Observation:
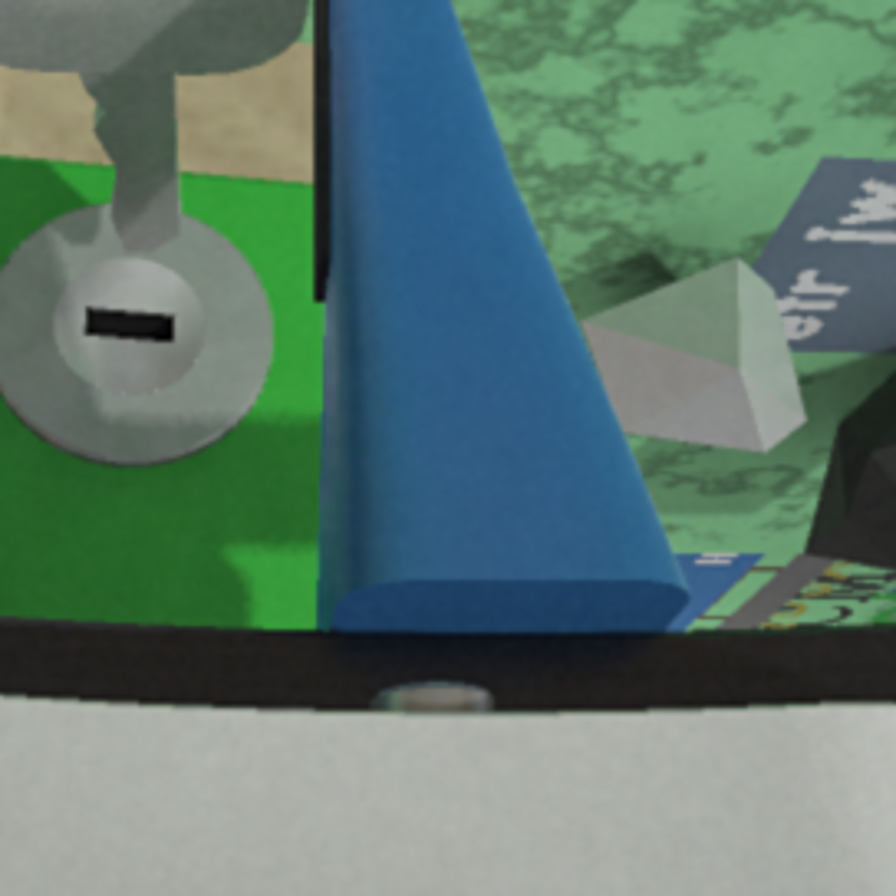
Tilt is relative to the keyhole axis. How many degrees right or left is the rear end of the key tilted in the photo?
6.0° left.
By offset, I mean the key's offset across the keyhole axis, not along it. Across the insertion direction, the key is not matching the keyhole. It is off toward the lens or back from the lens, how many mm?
Back from the lens, 3.6 mm.
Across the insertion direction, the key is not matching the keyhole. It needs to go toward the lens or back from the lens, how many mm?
Toward the lens, 3.6 mm.
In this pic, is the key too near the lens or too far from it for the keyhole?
Too far
